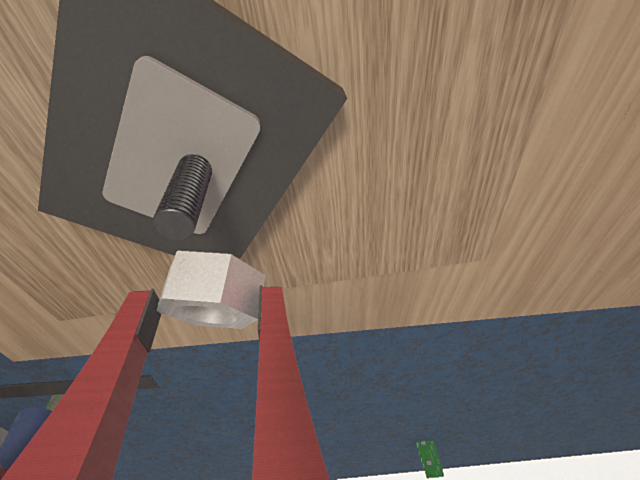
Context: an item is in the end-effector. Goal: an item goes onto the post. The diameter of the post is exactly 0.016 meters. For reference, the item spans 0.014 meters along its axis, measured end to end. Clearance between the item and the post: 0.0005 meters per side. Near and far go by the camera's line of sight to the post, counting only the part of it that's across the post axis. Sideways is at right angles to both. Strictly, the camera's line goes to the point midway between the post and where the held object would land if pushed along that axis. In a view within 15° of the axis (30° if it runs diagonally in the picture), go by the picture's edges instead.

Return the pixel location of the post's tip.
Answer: [173, 226]
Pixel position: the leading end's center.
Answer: [217, 271]
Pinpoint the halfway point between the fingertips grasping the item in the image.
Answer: [210, 296]
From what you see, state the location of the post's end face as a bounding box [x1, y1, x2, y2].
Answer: [153, 210, 193, 239]
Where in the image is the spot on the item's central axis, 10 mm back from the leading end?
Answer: [209, 303]
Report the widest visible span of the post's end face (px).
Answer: 41
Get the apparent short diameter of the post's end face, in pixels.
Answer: 28
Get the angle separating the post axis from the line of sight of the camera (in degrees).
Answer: 43
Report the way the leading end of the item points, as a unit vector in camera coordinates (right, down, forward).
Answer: [0.08, -0.87, 0.49]
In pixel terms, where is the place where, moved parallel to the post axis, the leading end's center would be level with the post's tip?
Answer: [228, 210]
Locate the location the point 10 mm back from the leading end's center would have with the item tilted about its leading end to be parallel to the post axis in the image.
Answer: [212, 297]
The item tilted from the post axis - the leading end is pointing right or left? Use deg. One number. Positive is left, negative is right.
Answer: -1
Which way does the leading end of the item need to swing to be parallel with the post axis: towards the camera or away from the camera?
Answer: away
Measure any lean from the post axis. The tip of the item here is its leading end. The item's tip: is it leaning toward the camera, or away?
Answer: toward
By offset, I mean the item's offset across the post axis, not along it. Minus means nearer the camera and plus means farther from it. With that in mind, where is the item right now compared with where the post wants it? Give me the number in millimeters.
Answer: -15 mm
